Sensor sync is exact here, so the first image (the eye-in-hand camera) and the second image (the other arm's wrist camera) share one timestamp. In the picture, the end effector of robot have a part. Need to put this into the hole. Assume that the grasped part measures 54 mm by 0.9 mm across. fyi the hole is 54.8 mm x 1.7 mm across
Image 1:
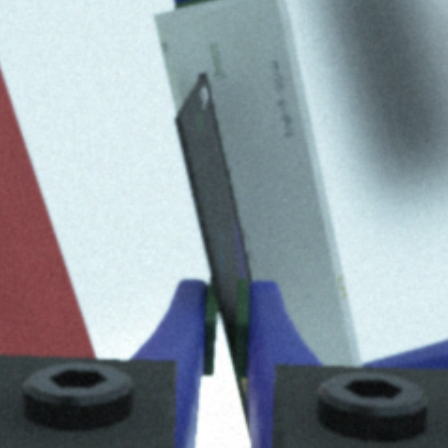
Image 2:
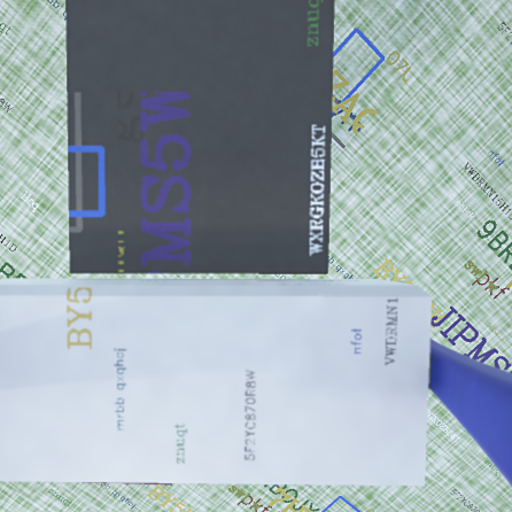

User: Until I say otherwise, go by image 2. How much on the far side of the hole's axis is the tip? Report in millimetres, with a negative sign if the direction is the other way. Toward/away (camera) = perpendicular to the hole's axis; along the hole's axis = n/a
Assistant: 0.1

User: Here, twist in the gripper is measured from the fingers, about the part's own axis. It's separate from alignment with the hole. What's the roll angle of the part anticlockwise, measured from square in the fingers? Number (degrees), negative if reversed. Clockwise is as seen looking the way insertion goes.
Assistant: 14.2

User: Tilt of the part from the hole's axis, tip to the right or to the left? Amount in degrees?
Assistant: 0.0°

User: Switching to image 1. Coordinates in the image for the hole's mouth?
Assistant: (231, 205)

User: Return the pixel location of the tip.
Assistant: (231, 207)

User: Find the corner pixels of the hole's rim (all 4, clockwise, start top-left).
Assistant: (198, 77), (206, 75), (263, 327), (255, 329)

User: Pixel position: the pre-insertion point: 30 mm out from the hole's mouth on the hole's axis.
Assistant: (230, 236)

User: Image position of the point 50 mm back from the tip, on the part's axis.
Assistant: (229, 266)

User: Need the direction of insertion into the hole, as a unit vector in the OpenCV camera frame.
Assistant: [0.03, -0.18, 0.98]

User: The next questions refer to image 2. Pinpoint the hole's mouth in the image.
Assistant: (199, 279)

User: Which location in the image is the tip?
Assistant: (198, 273)

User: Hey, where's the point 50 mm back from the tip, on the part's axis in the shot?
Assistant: (199, 26)

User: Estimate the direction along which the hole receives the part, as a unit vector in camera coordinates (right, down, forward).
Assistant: [0.00, 1.00, 0.09]

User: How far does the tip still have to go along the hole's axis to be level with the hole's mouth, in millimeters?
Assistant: 1.3 mm

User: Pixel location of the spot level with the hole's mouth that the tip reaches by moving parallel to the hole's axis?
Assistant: (198, 279)

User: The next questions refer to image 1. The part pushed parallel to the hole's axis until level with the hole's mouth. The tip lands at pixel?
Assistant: (231, 206)

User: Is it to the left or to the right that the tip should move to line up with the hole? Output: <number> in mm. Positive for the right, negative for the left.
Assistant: 0.0

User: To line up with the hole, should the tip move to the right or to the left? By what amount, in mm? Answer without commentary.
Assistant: 0.0 mm

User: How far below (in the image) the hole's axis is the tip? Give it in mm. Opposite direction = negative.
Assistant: 0.2
